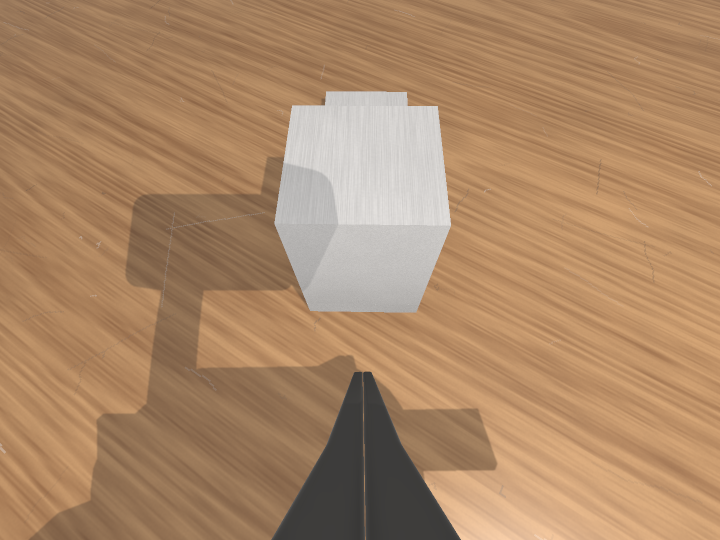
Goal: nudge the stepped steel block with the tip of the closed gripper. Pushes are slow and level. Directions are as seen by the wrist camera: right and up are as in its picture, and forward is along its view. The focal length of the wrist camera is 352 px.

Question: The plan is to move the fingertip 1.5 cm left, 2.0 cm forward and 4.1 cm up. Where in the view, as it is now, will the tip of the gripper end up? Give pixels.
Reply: [325, 263]

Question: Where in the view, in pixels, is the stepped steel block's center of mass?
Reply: [364, 205]

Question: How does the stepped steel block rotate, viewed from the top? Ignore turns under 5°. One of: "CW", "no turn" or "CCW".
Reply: CW
